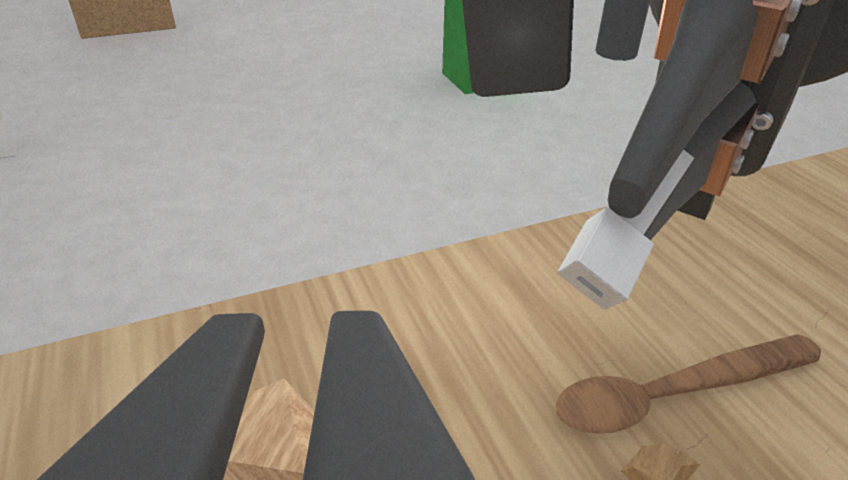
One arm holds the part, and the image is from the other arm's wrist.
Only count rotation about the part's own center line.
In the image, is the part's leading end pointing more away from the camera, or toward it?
Toward
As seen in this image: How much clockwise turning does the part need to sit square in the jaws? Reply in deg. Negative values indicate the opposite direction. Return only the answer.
-31
